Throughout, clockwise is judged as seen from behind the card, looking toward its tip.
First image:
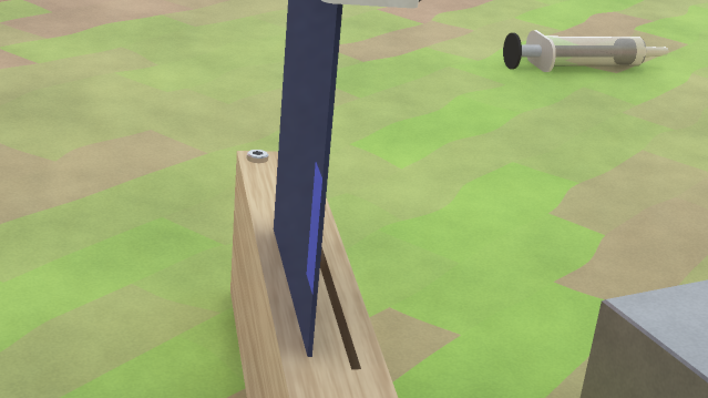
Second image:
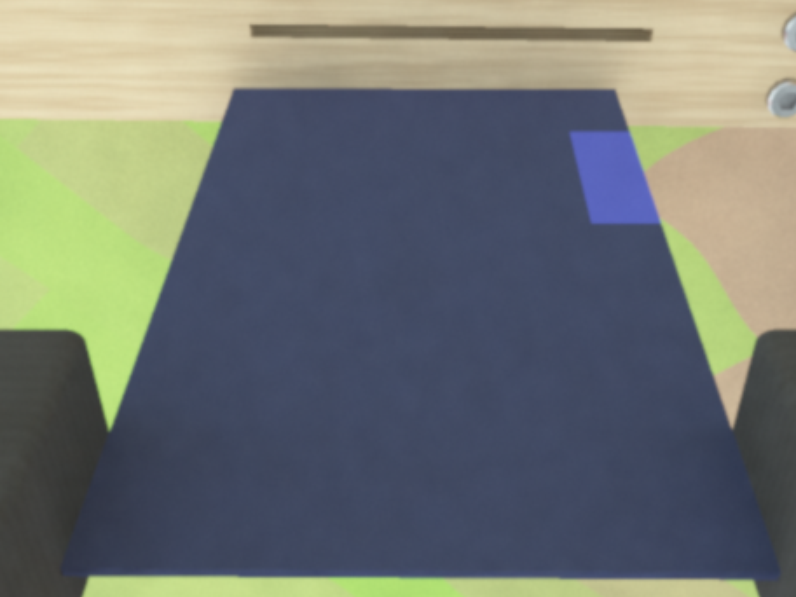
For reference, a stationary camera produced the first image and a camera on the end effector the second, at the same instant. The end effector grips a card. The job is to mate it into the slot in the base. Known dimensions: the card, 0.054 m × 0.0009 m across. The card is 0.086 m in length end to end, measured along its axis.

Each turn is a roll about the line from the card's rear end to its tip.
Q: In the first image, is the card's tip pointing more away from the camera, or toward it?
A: away
